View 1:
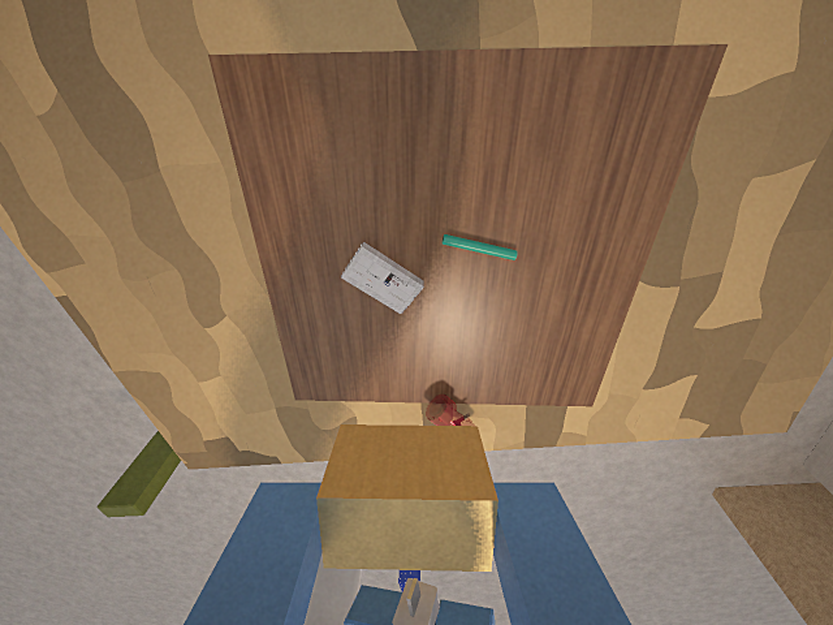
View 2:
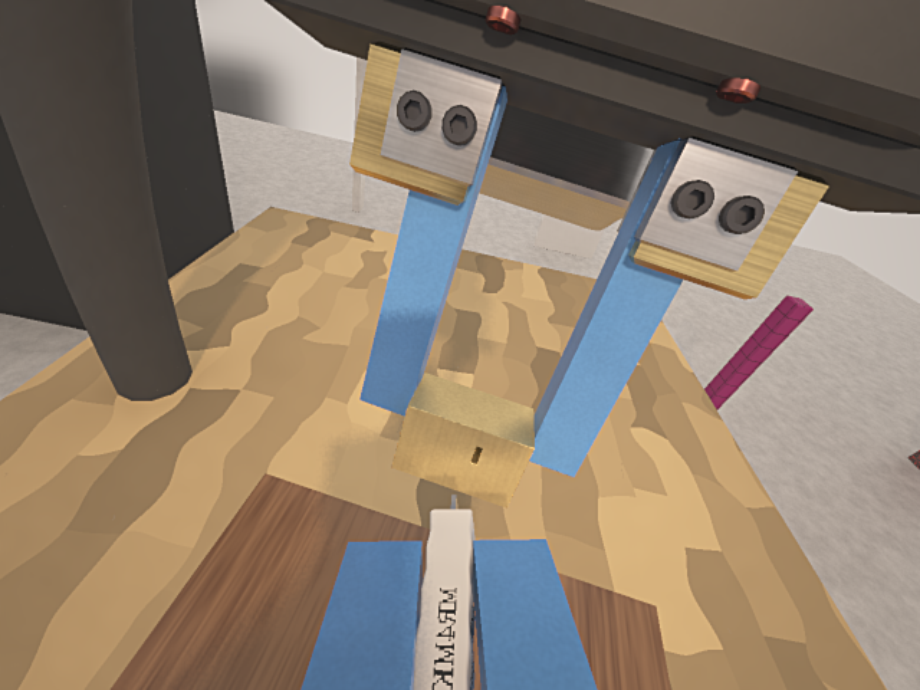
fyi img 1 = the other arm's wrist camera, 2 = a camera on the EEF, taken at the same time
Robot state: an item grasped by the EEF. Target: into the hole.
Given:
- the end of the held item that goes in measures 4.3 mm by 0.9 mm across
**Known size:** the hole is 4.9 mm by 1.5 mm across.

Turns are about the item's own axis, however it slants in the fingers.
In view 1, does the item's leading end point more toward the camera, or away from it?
Toward
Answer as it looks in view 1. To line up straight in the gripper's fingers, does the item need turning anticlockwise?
Yes
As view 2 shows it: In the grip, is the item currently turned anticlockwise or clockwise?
Anticlockwise
